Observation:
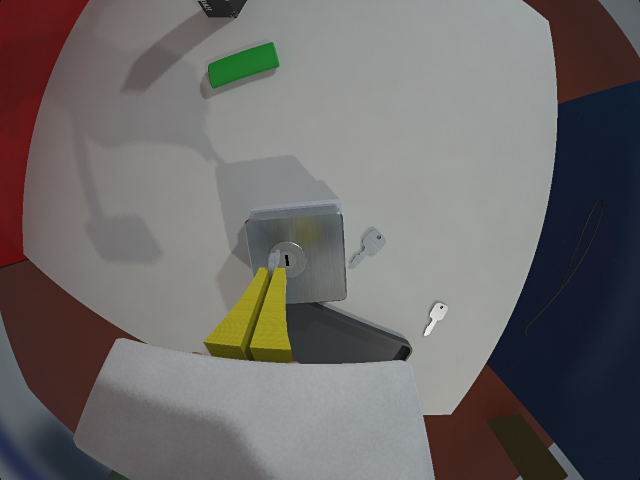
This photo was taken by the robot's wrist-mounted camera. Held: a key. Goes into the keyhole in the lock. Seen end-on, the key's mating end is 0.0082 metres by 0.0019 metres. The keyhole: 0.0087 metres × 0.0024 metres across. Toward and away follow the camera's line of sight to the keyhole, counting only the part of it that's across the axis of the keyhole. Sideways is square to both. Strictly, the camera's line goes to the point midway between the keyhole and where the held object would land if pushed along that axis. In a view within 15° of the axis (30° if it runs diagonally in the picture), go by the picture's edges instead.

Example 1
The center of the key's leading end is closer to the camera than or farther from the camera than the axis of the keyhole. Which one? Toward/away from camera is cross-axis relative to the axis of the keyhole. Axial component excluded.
Closer

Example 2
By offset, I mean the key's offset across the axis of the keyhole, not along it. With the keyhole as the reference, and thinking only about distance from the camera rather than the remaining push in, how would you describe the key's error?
Closer to the camera than the target

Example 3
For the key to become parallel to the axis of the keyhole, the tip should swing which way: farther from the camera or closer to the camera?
Closer

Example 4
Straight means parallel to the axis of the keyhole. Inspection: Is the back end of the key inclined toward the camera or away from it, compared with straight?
The back end is inclined 2.0° toward the camera.

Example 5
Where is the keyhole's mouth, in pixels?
(287, 260)

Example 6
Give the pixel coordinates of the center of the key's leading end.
(278, 253)

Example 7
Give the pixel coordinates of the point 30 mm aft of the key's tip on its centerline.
(273, 270)

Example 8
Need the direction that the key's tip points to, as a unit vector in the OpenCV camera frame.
[-0.07, -0.27, 0.96]

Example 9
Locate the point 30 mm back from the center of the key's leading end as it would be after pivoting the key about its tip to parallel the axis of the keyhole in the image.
(270, 271)

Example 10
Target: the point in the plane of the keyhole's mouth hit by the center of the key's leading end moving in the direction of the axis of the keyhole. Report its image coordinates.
(281, 247)

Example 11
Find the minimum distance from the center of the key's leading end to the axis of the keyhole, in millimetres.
10.7 mm
